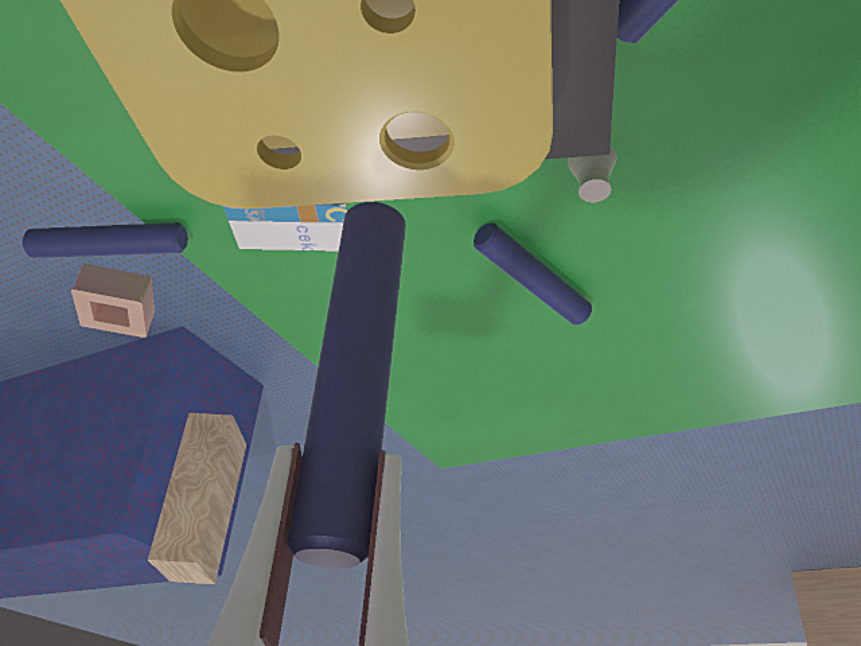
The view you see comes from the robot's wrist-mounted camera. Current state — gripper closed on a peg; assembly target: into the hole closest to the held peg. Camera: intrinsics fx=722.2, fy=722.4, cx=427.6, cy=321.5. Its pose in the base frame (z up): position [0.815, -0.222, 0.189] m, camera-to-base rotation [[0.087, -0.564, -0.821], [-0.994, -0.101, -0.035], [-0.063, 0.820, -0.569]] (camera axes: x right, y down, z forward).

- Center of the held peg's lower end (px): (375, 218)
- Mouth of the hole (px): (416, 141)
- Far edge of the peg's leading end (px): (374, 234)
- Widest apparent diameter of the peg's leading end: 48 px
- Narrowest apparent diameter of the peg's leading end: 32 px
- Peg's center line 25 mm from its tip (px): (362, 310)
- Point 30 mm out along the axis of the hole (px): (406, 240)
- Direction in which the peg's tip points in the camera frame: [0.06, -0.82, 0.57]
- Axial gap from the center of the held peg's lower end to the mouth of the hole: 21 mm
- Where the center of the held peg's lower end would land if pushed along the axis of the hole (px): (384, 154)
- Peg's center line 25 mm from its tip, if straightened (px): (362, 310)
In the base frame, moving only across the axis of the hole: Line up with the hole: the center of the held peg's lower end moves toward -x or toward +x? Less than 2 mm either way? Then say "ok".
+x
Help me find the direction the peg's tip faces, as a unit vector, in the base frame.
[0.00, 0.00, -1.00]
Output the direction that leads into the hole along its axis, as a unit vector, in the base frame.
[0.00, 0.00, -1.00]
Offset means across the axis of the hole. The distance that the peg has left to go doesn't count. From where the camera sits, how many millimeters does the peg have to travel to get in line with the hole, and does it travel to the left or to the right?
7 mm, to the right
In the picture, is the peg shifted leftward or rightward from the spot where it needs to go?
It's shifted leftward.
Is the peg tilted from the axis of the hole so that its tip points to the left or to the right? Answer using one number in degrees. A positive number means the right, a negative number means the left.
0
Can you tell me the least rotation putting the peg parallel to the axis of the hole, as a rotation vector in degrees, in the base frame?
[0, 0, 0]
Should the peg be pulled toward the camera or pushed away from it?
pulled
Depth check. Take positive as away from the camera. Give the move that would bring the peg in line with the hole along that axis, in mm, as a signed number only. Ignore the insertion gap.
-5
